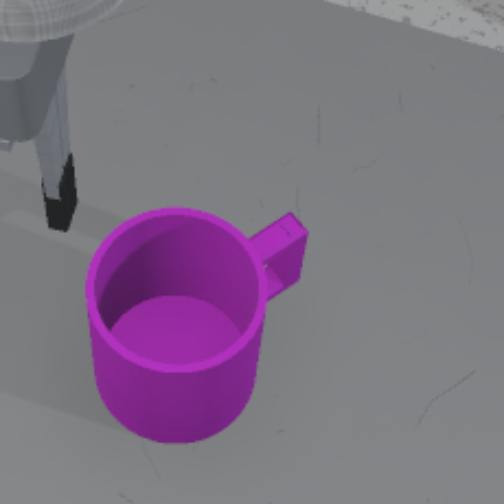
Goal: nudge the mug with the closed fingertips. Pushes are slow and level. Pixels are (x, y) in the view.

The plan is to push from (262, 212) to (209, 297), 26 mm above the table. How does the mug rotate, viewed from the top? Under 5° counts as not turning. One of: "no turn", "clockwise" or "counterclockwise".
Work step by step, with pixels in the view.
In the view, it goes mostly down.
The center of mass is at (187, 326). Projected to the push's height, it's at (187, 334).
The push's line passes through the center of mass.
Pushing down, through the center of mass, slides it with almost no turn.
Answer: no turn
